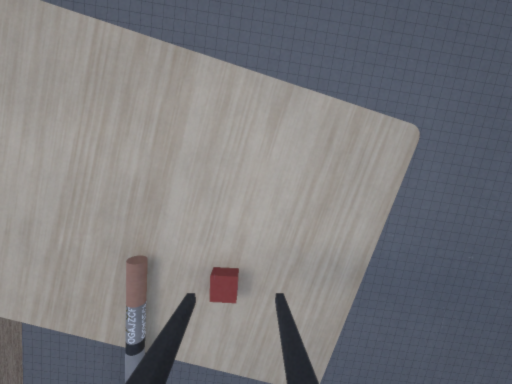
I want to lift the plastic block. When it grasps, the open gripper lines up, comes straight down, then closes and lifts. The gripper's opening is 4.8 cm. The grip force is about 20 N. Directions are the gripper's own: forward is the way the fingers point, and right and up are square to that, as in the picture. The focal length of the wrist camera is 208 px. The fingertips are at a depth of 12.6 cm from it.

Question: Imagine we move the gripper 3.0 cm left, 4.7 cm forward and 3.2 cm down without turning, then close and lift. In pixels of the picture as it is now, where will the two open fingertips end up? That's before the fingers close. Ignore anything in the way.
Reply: [176, 295] and [233, 295]

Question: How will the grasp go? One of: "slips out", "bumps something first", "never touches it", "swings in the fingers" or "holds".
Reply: never touches it
